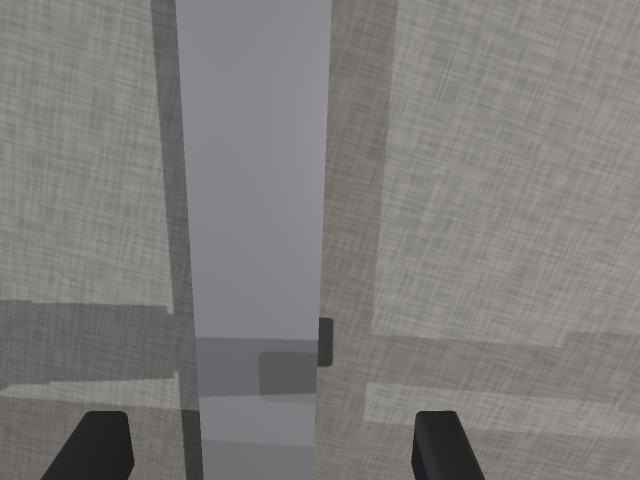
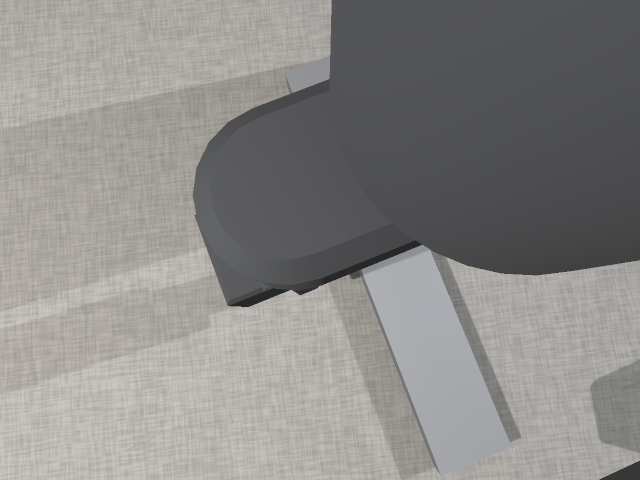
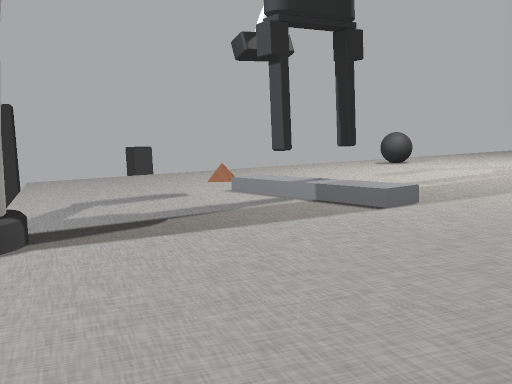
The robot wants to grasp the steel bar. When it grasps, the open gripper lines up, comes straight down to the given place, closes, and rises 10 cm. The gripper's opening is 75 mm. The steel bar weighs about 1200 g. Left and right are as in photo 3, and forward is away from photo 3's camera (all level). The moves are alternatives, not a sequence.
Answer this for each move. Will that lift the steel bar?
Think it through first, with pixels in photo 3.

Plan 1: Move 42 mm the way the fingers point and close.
Open fingertips: (288, 193) and (344, 186)
Their height above the table: 5 mm
Way in: clear.
The fingers overlap it by 11 mm from their tips.
Width at the pads: 39 mm
Once gripped, the pads press on it head-on.
Weight: about 1200 g
Center of mass: (310, 187), 2 mm horizontally from the middle of where it's gripped
The pads can hold that.
Answer: Yes

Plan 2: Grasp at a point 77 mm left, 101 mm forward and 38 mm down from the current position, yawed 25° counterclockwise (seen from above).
Open fingertips: (225, 183) and (258, 178)
Their height above the table: 9 mm
Way in: clear.
The fingers overlap it by 6 mm from their tips.
They meet a corner or a slope.
That's too steep for friction to hold.
Answer: No

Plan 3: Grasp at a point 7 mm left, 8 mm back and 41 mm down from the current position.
Open fingertips: (281, 193) and (338, 186)
Their height above the table: 6 mm
Way in: clear.
The fingers overlap it by 10 mm from their tips.
Width at the pads: 40 mm
Once gripped, the pads press on it head-on.
Weight: about 1200 g
Center of mass: (310, 187), 4 mm horizontally from the middle of where it's gripped
The pads can hold that.
Answer: Yes

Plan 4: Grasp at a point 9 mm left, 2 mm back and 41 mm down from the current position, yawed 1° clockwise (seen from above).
Open fingertips: (278, 193) and (336, 186)
Their height above the table: 6 mm
Way in: clear.
The fingers overlap it by 10 mm from their tips.
Width at the pads: 39 mm
Once gripped, the pads press on it head-on.
Weight: about 1200 g
Center of mass: (310, 187), 2 mm horizontally from the middle of where it's gripped
The pads can hold that.
Answer: Yes

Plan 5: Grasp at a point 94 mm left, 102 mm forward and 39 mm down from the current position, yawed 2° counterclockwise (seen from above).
Open fingertips: (203, 185) and (254, 179)
Their height above the table: 7 mm
Way in: clear.
Between the pads: nothing. They close 6 mm to the side of it.
Answer: No
